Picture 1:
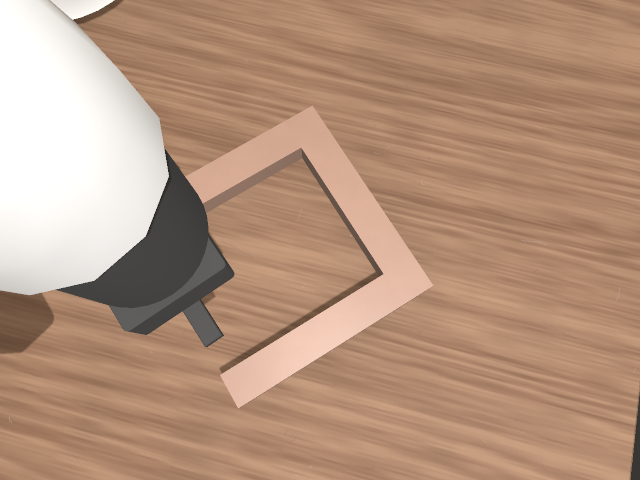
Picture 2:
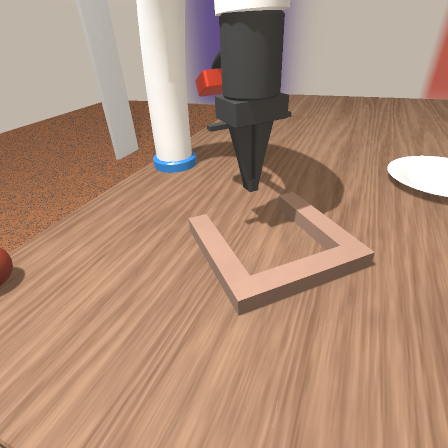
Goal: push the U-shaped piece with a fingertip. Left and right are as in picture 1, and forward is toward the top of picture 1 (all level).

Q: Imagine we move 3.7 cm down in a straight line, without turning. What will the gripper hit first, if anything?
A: Nothing
